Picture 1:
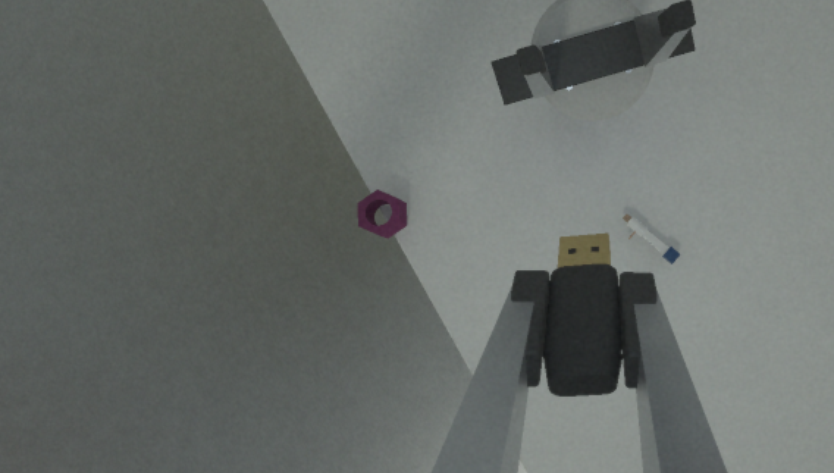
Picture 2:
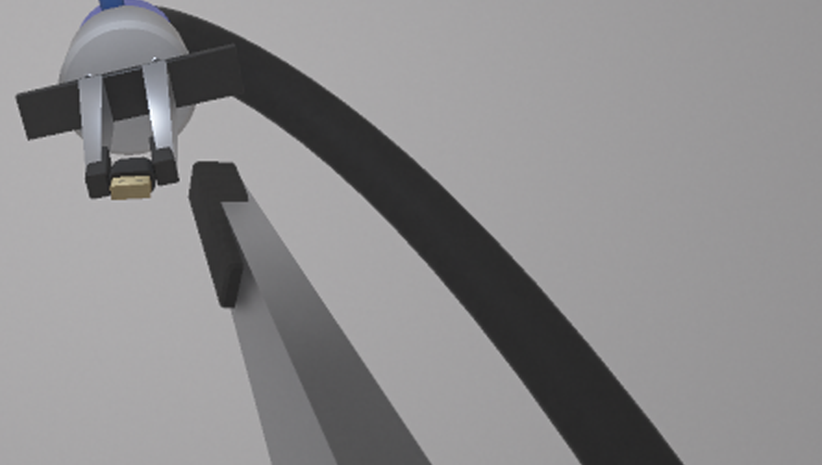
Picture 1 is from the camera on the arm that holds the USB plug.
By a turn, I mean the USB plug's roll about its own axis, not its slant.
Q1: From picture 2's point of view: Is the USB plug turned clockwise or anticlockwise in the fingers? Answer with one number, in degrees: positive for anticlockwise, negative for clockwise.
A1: -8
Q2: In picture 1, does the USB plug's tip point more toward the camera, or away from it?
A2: away
